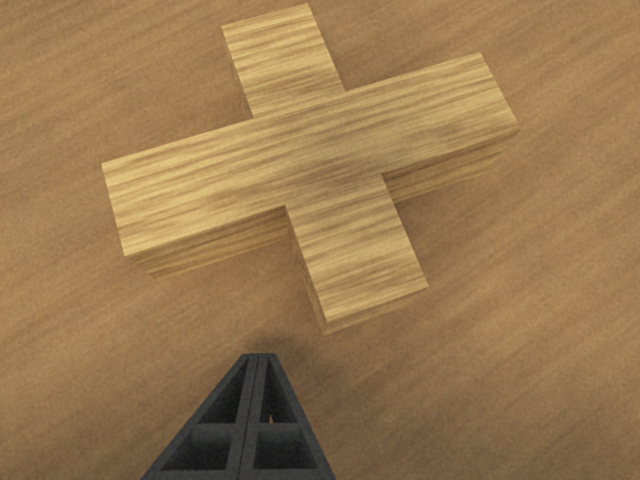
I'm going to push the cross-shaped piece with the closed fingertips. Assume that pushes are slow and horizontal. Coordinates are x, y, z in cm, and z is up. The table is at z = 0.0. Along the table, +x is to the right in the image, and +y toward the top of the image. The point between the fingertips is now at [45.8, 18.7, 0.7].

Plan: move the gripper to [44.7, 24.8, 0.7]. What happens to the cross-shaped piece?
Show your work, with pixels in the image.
The push goes from [260, 382] to [229, 139].
In the image, it goes mostly up.
The center of mass is at [315, 168]. Projected to the push's height, it's at [315, 177].
The push's line passes left of the center of mass.
Pushing up, left of the center of mass, turns it clockwise.
Answer: It slides, and turns clockwise by about 30° (seen from above).
